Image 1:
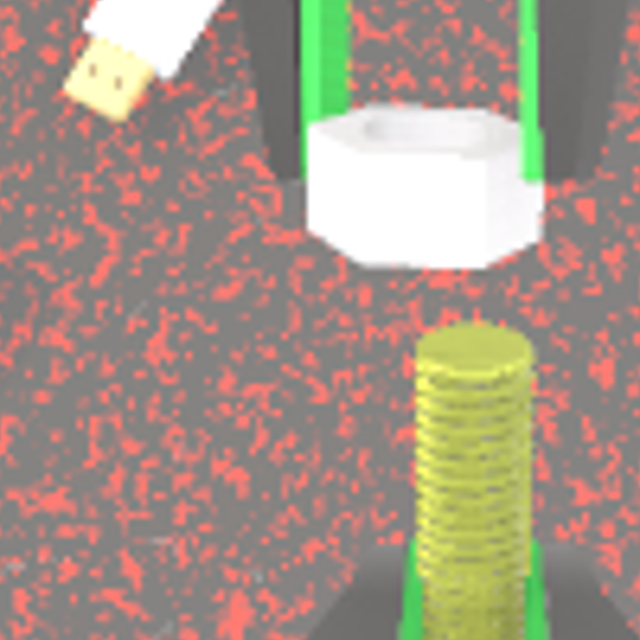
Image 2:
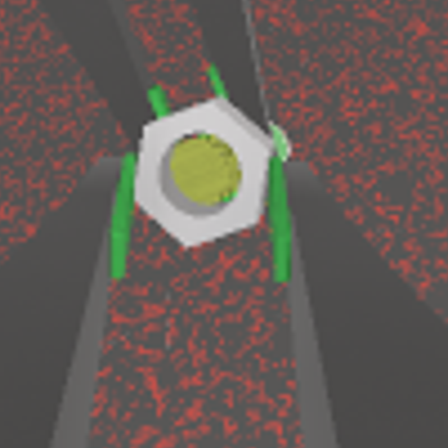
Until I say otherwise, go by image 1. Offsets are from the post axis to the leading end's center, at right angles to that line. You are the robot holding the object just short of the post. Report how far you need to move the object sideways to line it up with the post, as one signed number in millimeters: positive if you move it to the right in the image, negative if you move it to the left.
+4.8 mm
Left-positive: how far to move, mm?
-4.8 mm
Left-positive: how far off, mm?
4.8 mm
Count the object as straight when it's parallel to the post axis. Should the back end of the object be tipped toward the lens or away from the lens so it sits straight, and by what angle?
Toward the lens, 5°
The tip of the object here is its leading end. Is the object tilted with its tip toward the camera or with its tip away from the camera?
It's tilted 5° with its tip toward the camera.
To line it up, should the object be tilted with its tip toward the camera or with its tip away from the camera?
Tilt it 5° with its tip away from the camera.
